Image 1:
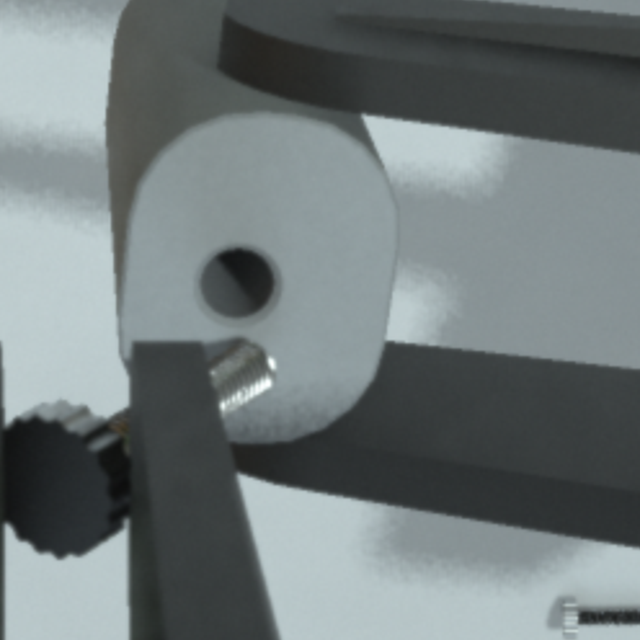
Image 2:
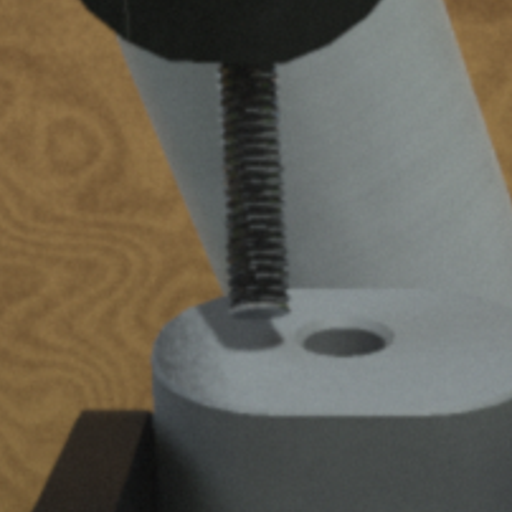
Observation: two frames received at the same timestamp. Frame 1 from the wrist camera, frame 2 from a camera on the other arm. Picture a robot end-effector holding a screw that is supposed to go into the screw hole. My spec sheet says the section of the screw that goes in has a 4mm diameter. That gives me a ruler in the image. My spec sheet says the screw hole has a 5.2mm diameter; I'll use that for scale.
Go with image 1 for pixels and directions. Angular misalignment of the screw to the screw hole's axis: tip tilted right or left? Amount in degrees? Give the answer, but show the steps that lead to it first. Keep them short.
Tip at (253, 367)
20 mm back along its center line: (93, 460)
If it were straight, that would be at (276, 482)
The difference has a component of 175.9 px left
At about 15.86 px/mm, that's 175.9 / 15.86 = 11.1 mm
Its rear end leans asin(11.1 / 20) = 34° that way, so its tip points right
Answer: right, 34°

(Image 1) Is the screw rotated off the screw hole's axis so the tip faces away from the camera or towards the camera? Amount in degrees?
away, 8°

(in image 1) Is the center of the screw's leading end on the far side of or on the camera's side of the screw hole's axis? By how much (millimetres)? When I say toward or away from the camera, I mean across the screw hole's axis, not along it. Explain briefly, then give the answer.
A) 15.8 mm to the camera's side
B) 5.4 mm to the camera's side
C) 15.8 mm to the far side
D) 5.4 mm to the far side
Image 1: tip at (253, 367), screw hole at (237, 285)
Image 2: tip at (260, 314), screw hole at (344, 336)
Let g be the gap along the axis, d the offset away from image 1's camera, and s the offset to the right in image 1
s ≈ -0.1 mm
In image 1 it looks 5.8 mm out along the axis: 0.33 g + 0.94 d = 5.8
In image 2 it looks 1.4 mm out along the axis: 0.92 g - 0.12 d - 0.38 s = 1.4
Solving: g = 2.2 mm, d = 5.4 mm
Answer: D
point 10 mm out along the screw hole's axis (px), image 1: (247, 335)
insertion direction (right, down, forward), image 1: [-0.01, -0.35, 0.94]
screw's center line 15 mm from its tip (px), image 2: (248, 78)
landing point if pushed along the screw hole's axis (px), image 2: (260, 346)
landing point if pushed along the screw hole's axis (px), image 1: (250, 356)

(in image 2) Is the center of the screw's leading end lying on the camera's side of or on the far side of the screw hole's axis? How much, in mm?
camera's side, 1.4 mm

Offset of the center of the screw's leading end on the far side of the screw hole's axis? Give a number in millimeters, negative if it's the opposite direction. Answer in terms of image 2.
-1.4
